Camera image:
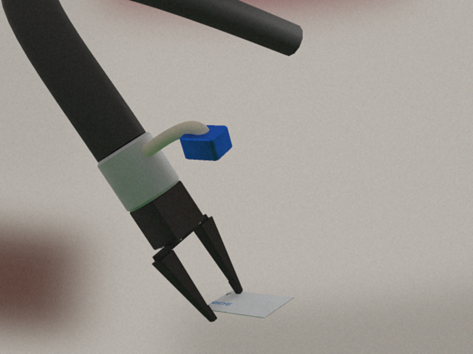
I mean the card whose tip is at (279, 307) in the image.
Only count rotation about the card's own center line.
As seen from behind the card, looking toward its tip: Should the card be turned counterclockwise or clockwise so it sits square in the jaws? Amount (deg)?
clockwise, 14°
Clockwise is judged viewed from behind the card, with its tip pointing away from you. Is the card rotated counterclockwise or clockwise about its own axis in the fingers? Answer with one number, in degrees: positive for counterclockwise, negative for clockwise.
14
